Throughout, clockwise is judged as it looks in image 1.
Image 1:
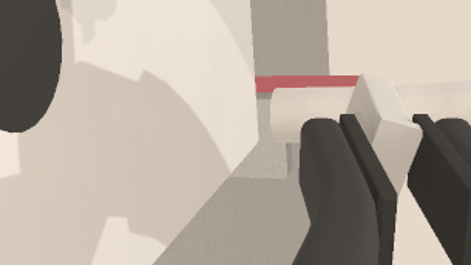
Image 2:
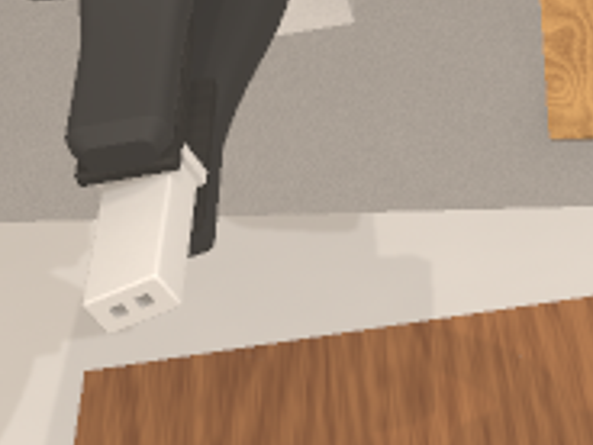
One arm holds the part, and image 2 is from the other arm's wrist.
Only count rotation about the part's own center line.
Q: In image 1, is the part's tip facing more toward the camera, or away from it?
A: Away

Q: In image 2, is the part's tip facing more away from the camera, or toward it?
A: Toward

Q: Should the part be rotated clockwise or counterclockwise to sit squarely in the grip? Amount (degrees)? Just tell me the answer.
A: 15° counterclockwise
